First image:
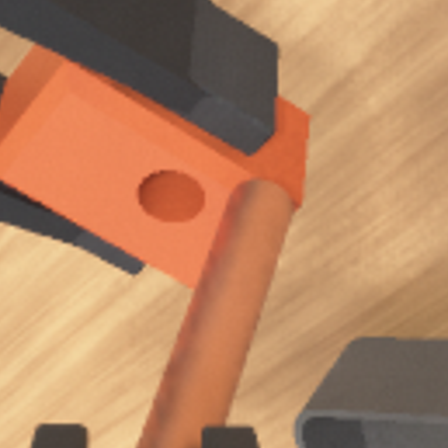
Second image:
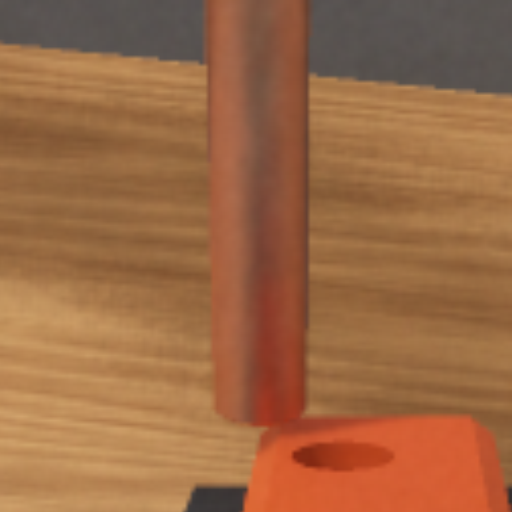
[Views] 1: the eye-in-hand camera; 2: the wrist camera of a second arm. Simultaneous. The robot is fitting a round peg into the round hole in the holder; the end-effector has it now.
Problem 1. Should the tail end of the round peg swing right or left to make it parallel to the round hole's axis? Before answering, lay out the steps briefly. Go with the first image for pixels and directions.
Tip at [261, 205]
30 mm back along its center line: [212, 347]
If it were straight, that would be at [243, 362]
The difference has a component of 33.6 px left
At about 7.86 px/mm, that's 33.6 / 7.86 = 4.3 mm
Its tail end leans asin(4.3 / 30) = 8° that way, so its tip points right
Answer: Right
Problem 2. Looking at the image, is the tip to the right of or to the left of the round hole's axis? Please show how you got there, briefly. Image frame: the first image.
Tip at [261, 205], round hole at [171, 197]
Gap along the axis ≈ 1.9 mm
Pushed straight in, it lands at [262, 195]
Its miss has a component of 90.1 px right
Scale that way ≈ 7.08 px/mm
Offset = 90.1 / 7.08 = 12.7 mm
Answer: Right
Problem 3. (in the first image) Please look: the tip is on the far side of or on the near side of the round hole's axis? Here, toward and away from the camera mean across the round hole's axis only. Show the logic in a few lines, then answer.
The first image: tip at [261, 205], round hole at [171, 197]
The second image: tip at [260, 408], round hole at [343, 455]
Let g be the gap along the axis, d the offset away from the first image's camera, and s the offset to the right in the first image
s ≈ 12.7 mm
In the first image it looks -0.9 mm out along the axis: 0.66 g + 0.75 d - 0.03 s = -0.9
In the second image it looks 4.7 mm out along the axis: 0.96 g + 0.13 d + 0.25 s = 4.7
Solving: g = 1.9 mm, d = -2.4 mm
Answer: Near side
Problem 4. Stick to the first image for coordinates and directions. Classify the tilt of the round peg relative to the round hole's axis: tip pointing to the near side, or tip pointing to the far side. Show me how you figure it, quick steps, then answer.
If it were straight, the round peg would be seen about 42° from end-on
It's seen about 39° from end-on
Its tail end leans 42 - 39 = 3° to the near side, so its tip points to the far side
Answer: Far side
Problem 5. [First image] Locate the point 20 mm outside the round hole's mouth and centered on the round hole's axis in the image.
[154, 296]
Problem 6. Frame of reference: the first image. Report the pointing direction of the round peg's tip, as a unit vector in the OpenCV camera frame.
[0.27, -0.73, 0.64]
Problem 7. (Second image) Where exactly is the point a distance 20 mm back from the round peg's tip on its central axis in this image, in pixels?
[258, 212]
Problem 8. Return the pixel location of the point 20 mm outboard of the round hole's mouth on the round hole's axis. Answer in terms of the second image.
[342, 242]
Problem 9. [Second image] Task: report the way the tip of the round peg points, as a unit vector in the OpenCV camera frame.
[-0.03, 0.88, 0.48]
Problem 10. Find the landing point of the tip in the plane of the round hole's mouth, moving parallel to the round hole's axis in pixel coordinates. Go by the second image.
[260, 427]
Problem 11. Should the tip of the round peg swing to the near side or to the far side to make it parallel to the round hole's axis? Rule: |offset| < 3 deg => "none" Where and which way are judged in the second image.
Near side
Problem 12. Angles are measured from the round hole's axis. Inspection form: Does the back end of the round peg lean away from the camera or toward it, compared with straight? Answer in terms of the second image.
The back end leans 9° toward the camera.
